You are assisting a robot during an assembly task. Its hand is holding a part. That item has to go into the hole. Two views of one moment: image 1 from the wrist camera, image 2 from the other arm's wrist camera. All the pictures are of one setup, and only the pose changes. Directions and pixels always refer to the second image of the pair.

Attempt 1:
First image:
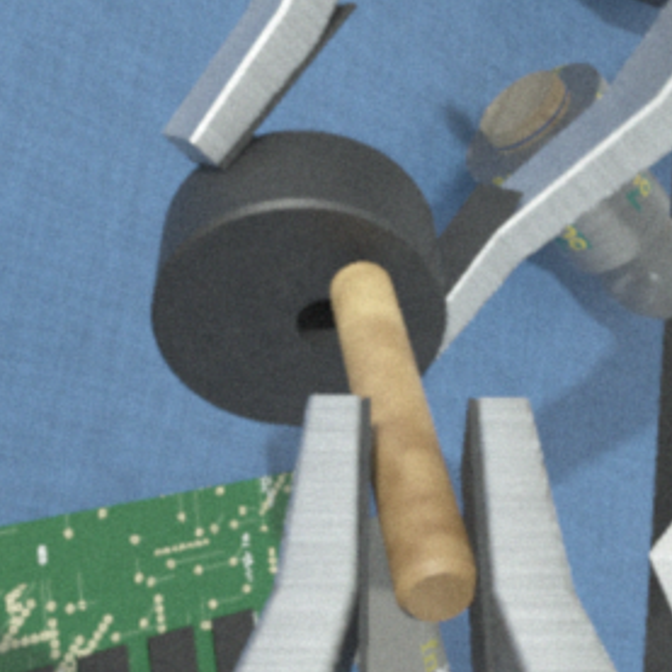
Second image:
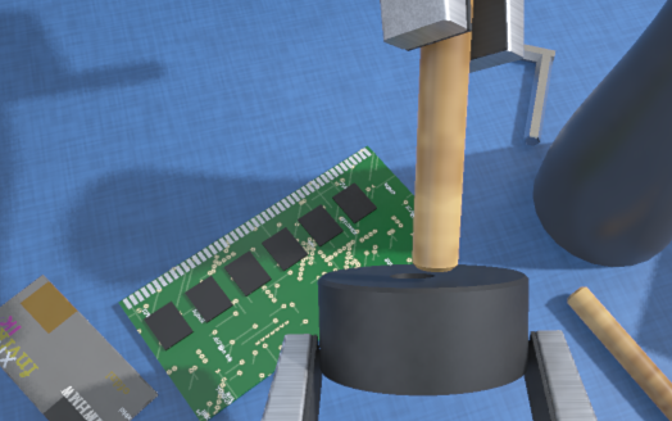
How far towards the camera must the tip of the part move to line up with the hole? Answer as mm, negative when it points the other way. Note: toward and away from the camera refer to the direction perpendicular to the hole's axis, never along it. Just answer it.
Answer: -8.3

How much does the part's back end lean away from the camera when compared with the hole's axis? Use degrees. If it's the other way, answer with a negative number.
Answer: -8
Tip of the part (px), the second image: (434, 267)
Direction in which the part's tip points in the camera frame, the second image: [-0.03, 0.96, 0.28]

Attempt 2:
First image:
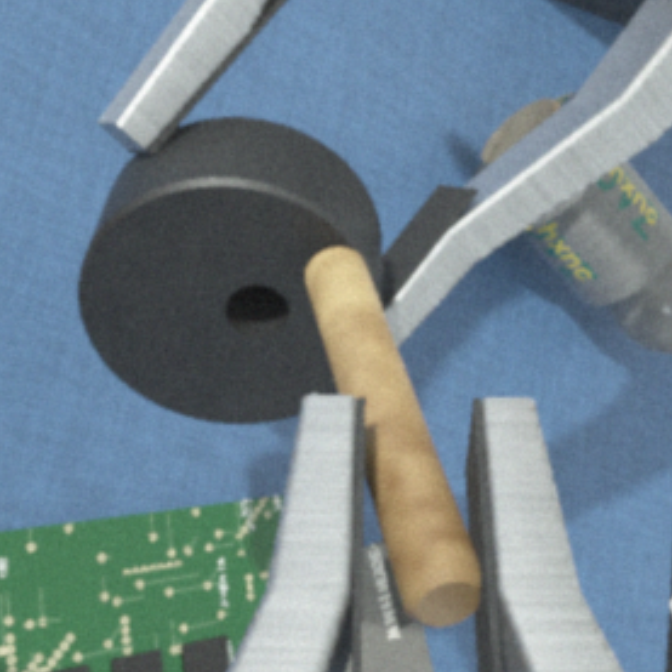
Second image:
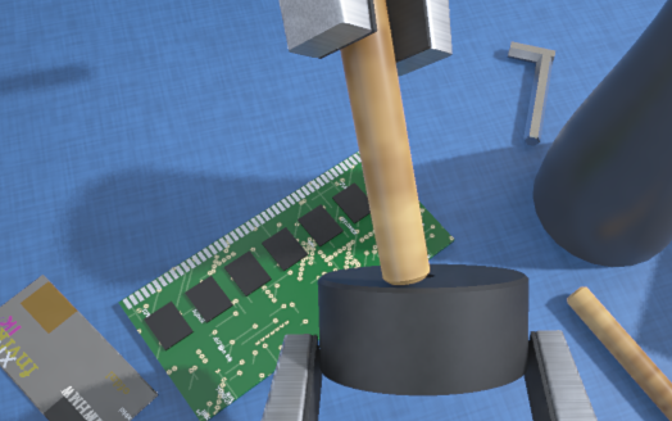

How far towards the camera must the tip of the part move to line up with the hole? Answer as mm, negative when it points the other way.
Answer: -12.5

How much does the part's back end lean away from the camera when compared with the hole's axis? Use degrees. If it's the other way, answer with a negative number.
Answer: -9
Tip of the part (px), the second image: (407, 279)
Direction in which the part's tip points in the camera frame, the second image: [0.17, 0.94, 0.29]

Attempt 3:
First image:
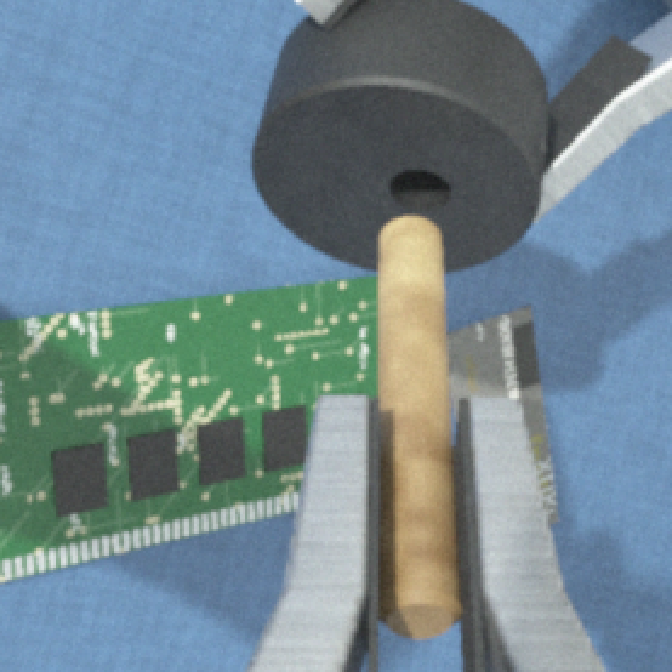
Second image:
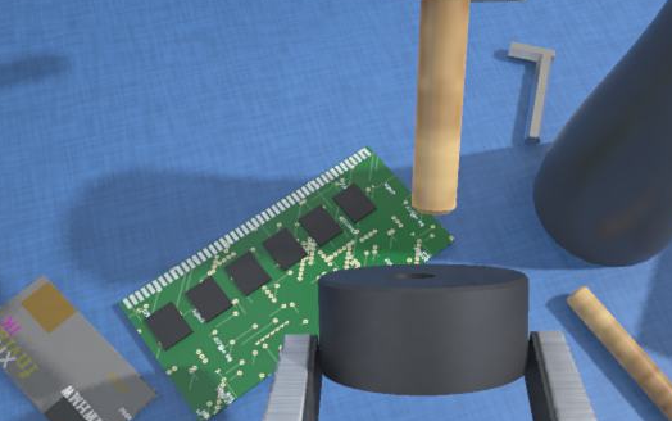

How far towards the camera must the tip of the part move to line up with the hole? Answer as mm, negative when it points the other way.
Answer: -3.2

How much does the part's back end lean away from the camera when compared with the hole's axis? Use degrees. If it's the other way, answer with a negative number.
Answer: -13
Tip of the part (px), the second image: (433, 210)
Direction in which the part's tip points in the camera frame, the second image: [-0.04, 0.94, 0.35]

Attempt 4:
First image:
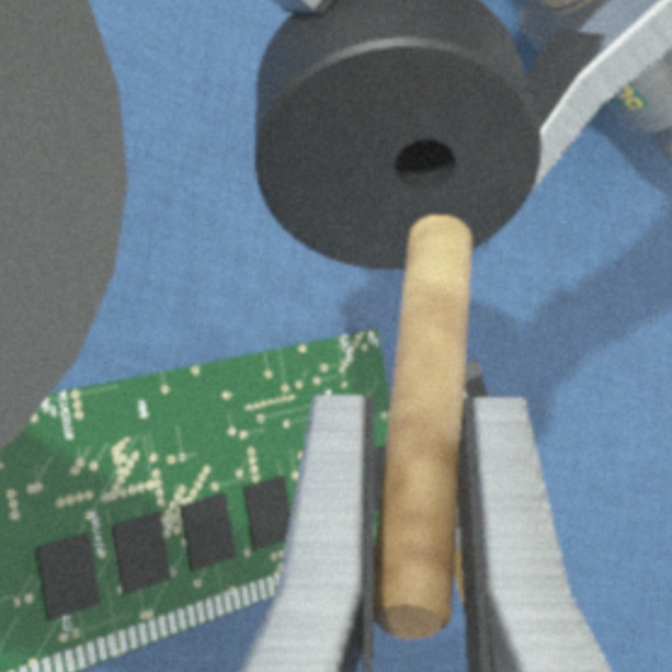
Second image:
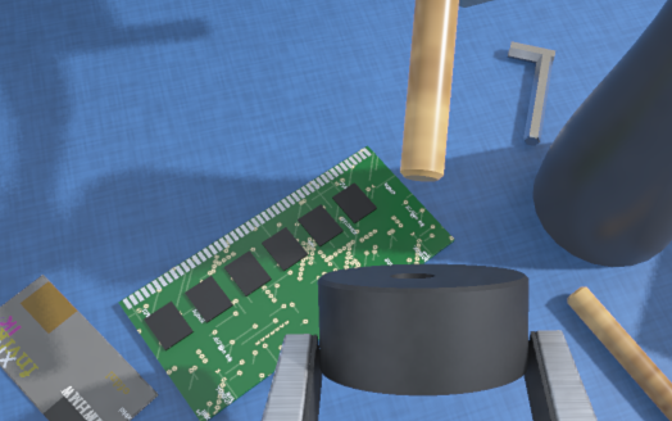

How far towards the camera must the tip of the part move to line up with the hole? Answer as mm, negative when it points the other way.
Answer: -1.6

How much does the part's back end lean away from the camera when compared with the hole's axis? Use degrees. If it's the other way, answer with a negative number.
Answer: +7
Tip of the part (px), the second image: (421, 178)
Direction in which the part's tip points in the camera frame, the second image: [-0.09, 1.00, 0.01]
